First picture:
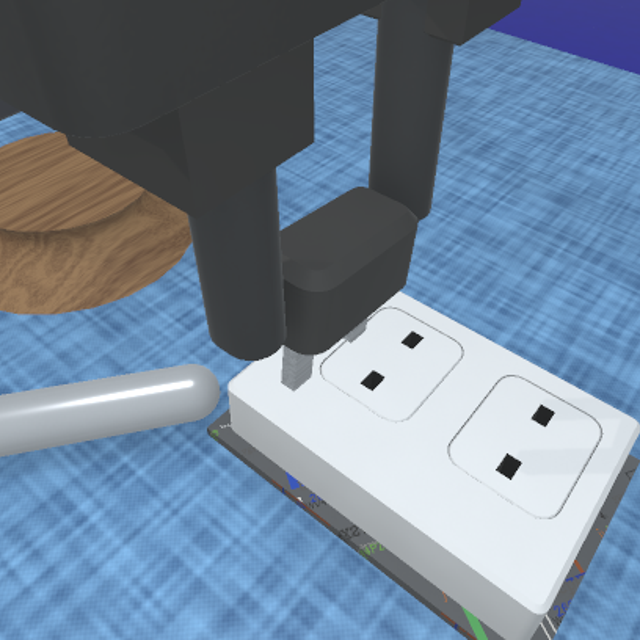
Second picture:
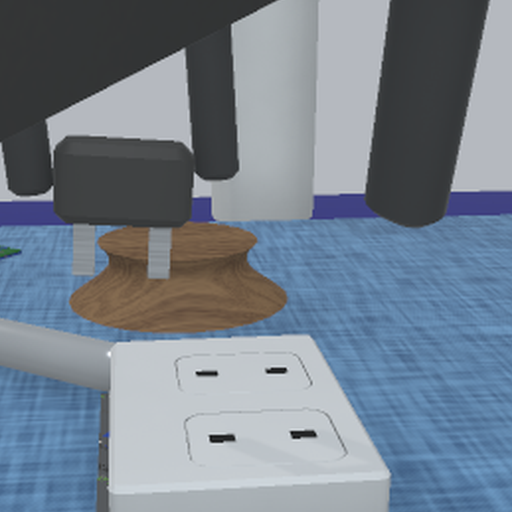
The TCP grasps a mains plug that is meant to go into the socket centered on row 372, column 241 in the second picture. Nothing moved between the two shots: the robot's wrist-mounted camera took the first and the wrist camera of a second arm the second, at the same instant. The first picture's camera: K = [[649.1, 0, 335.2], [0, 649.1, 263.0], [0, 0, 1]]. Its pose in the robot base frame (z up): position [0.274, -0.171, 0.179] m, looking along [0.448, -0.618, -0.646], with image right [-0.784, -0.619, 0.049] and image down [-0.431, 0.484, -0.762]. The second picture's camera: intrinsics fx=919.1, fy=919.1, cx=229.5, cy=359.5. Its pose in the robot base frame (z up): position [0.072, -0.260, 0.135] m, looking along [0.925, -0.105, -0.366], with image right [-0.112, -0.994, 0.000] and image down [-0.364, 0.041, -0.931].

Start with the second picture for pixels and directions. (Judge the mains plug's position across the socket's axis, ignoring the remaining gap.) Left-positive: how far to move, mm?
-36.3 mm
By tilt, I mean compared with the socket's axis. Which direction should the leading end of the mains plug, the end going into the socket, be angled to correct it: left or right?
right
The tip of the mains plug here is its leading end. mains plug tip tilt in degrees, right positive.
-4.2
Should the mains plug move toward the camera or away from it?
away
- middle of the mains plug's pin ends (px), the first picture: (325, 356)
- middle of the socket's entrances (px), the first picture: (393, 359)
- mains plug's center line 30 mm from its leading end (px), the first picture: (337, 259)
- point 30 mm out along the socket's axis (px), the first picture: (404, 289)
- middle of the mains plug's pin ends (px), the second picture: (121, 276)
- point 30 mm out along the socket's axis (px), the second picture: (242, 280)
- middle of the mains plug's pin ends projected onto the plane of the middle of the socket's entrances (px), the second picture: (125, 377)
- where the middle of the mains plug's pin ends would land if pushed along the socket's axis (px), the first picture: (320, 435)
